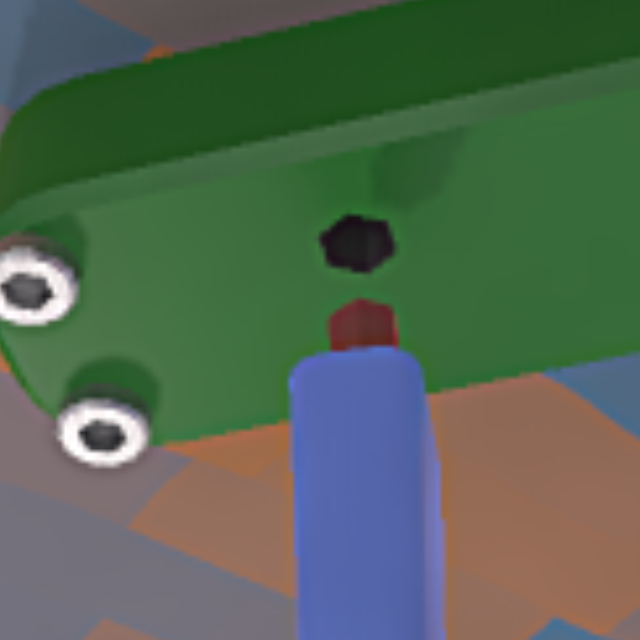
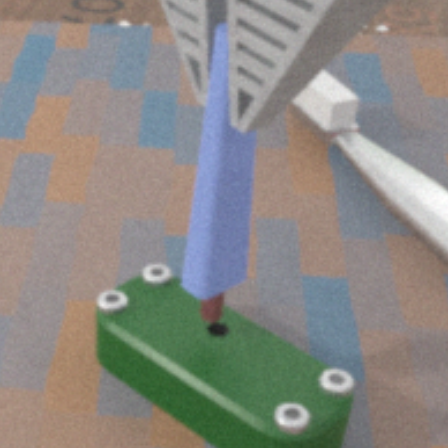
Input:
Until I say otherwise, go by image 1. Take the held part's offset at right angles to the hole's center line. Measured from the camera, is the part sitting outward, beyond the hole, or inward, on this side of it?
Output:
Outward

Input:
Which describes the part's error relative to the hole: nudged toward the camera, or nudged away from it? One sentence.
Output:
It's nudged away from the camera.

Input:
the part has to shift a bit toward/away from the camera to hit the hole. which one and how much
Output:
toward, 2.6 mm
